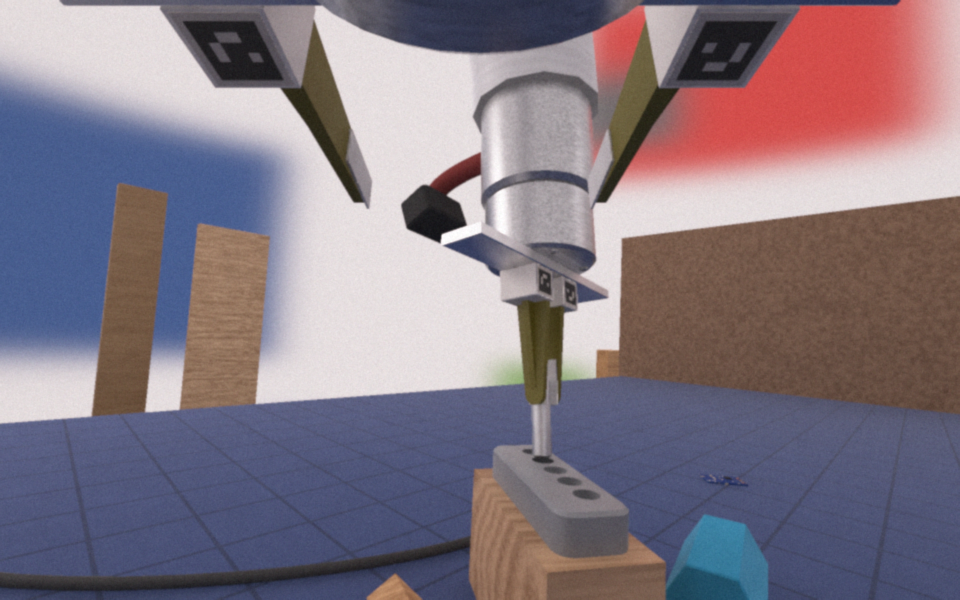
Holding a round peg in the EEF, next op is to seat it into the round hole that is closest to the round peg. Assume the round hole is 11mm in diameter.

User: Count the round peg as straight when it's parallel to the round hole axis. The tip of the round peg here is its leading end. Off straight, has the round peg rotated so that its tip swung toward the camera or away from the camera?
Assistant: Toward the camera

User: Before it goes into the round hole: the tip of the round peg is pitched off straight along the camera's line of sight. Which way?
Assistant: Toward the lens

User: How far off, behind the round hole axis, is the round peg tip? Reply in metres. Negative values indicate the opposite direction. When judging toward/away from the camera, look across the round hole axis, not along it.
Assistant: 0.0021

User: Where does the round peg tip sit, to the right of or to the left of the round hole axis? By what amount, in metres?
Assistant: left, 0.0004 m

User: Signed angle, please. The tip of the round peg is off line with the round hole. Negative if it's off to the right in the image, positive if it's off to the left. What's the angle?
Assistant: -4°

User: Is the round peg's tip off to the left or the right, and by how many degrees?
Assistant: The right, 4°

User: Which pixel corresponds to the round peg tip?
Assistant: [542, 457]

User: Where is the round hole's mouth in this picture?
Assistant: [542, 460]

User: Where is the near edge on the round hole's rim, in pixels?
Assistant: [542, 463]

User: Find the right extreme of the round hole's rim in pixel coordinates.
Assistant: [554, 461]

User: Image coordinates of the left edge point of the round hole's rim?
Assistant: [531, 459]

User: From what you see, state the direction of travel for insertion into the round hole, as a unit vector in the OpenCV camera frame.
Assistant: [-0.05, 1.00, -0.07]

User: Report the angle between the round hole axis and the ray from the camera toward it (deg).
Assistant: 75°

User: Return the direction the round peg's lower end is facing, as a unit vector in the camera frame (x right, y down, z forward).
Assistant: [-0.01, 0.97, -0.26]

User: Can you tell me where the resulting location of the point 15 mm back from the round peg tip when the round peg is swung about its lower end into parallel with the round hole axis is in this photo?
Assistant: [543, 427]

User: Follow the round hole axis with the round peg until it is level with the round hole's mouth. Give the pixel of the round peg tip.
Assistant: [542, 459]
